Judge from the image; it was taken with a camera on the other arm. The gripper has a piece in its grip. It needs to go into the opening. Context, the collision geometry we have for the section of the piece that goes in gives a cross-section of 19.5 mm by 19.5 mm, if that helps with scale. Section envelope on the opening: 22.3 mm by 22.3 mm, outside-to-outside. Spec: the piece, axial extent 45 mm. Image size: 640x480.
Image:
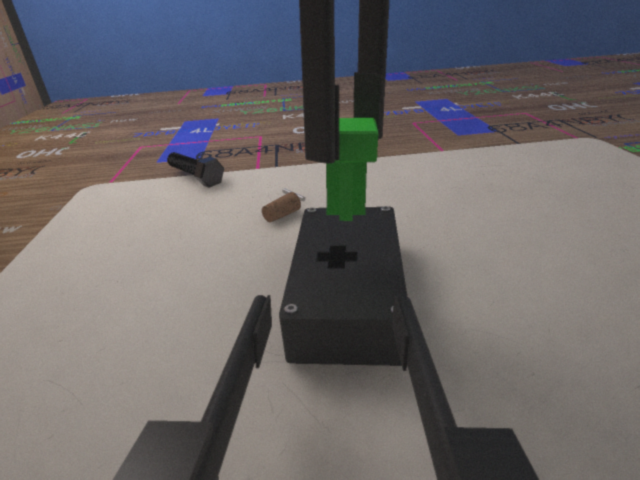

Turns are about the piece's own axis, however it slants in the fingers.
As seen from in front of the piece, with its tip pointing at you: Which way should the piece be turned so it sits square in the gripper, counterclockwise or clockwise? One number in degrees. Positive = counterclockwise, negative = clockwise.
31
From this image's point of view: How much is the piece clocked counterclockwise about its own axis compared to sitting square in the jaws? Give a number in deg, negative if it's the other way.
31
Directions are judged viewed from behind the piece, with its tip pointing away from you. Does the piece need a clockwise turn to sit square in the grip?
Yes
